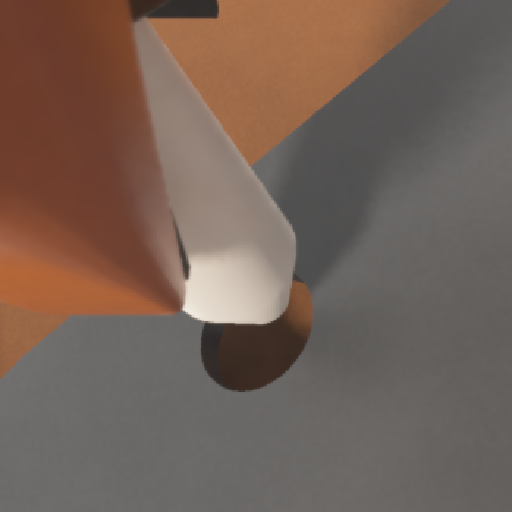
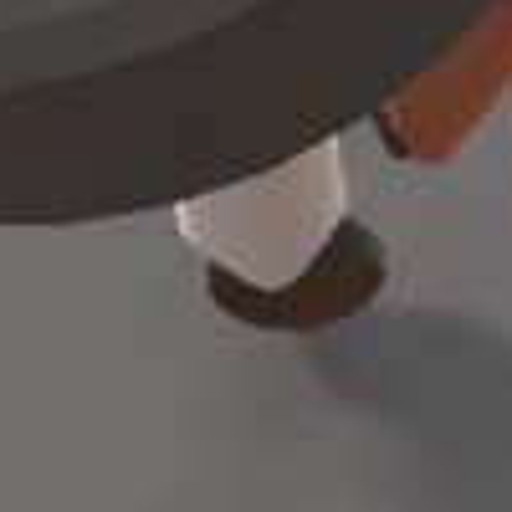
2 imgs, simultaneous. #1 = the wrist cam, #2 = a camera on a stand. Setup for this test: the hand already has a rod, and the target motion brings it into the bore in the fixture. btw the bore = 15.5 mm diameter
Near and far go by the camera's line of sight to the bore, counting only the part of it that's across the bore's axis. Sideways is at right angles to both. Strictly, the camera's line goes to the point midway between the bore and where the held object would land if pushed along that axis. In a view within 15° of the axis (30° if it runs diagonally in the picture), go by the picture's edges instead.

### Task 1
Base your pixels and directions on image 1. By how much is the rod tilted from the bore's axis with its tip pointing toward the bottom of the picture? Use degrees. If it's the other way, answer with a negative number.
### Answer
+9
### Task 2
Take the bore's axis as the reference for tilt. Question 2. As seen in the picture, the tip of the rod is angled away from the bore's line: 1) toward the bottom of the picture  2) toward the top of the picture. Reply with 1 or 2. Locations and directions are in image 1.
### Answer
1
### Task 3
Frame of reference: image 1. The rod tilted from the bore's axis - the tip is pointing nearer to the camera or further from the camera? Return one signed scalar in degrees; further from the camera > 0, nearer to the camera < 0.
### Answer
+5
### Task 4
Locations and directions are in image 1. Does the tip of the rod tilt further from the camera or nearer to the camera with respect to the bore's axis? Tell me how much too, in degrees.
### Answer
Further, 5 degrees
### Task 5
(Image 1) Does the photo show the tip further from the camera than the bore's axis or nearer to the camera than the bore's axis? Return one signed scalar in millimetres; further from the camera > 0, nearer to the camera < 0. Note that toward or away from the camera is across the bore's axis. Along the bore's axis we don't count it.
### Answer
-3.3
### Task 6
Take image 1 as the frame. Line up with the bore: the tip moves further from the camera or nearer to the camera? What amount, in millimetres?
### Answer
Further, 3.3 mm
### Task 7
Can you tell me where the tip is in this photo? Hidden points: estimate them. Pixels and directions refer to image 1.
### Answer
(266, 302)
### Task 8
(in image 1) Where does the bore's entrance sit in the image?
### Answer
(255, 328)
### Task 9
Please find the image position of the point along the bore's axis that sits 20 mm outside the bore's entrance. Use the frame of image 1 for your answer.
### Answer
(143, 250)
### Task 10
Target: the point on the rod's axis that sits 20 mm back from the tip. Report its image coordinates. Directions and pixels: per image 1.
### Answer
(181, 198)
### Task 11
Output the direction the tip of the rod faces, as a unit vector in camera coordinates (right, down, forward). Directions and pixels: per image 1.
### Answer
[0.28, 0.43, 0.86]
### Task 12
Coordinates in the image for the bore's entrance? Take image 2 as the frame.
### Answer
(296, 270)
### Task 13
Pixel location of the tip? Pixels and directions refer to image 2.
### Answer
(272, 263)
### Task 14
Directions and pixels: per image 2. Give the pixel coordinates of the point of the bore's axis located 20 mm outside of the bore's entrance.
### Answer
(273, 93)
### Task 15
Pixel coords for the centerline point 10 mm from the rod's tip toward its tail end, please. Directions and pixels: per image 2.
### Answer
(259, 190)
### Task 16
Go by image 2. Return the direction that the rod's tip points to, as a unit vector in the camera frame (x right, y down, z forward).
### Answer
[0.00, 0.60, 0.80]
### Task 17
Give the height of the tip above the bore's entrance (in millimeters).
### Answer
4.7 mm
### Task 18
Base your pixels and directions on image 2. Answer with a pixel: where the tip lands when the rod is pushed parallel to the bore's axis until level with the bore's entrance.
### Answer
(278, 304)
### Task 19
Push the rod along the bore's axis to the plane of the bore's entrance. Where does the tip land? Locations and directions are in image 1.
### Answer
(289, 319)
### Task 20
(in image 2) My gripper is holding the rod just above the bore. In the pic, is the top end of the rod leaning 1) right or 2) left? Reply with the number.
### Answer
2
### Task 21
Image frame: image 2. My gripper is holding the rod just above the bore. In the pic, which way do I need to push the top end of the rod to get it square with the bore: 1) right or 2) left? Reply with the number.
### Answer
1
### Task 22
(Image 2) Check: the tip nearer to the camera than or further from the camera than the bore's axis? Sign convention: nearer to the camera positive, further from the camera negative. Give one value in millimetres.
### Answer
+4.1
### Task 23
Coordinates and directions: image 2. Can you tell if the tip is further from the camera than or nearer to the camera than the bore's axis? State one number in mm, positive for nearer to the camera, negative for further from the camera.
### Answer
+4.1
